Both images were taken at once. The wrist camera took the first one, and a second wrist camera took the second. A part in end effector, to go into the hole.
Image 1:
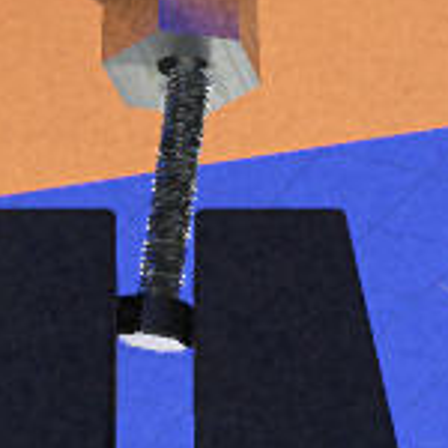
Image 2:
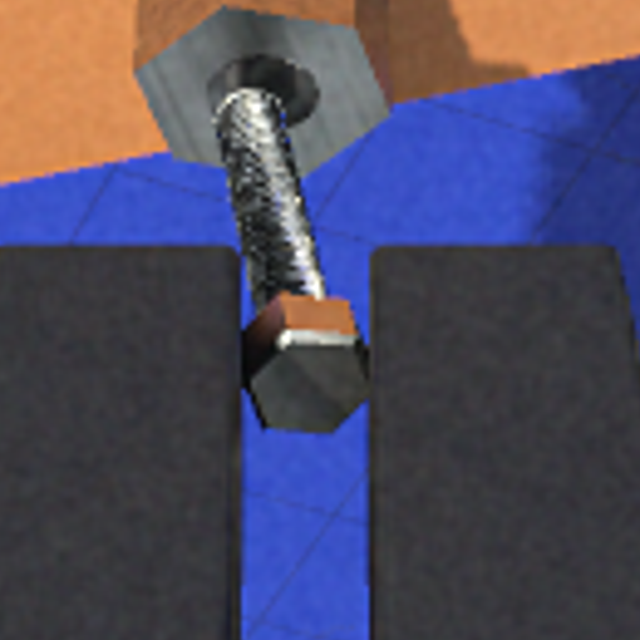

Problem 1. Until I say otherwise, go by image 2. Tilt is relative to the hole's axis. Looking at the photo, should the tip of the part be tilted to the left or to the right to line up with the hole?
To the right.
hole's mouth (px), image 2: (262, 94)
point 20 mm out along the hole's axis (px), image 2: (257, 492)
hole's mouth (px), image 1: (181, 74)
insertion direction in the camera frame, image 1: [0.00, -0.73, 0.68]
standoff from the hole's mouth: 1 mm
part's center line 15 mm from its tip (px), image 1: (159, 294)
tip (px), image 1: (190, 74)
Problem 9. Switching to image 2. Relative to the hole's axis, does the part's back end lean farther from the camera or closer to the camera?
closer
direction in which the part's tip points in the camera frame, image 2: [-0.14, -0.38, 0.91]
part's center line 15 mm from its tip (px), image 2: (298, 337)
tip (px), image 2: (248, 116)
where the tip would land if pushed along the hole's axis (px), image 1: (190, 67)
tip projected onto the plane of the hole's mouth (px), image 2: (248, 107)
